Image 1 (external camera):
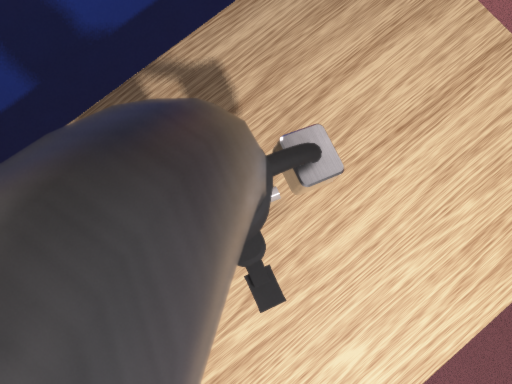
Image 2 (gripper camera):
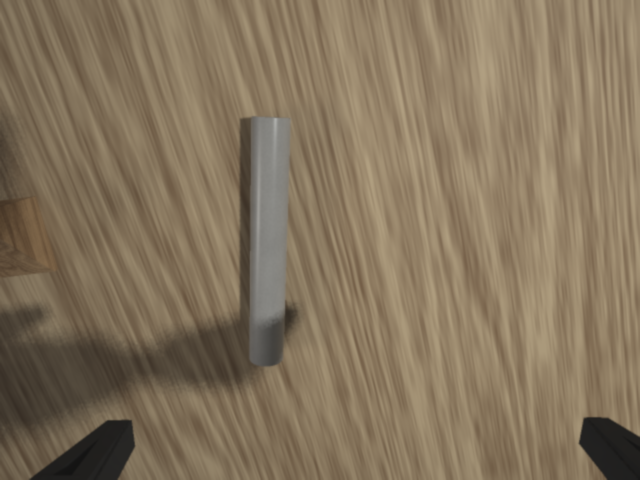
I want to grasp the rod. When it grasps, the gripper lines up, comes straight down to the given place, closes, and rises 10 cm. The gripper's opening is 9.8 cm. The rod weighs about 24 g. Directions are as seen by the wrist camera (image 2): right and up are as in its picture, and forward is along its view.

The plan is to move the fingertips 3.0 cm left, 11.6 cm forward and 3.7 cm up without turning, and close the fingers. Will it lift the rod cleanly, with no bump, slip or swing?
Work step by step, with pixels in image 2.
Open fingertips: (172, 250) and (377, 250)
Their height above the table: 0.5 cm
Way in: clear.
The fingers overlap it by 1.2 cm from their tips.
Width at the pads: 1.6 cm
Once gripped, the pads press on it head-on.
Weight: about 24 g
Center of mass: (268, 246), 0.3 cm horizontally from the middle of where it's gripped
The pads can hold that.
Answer: Yes.
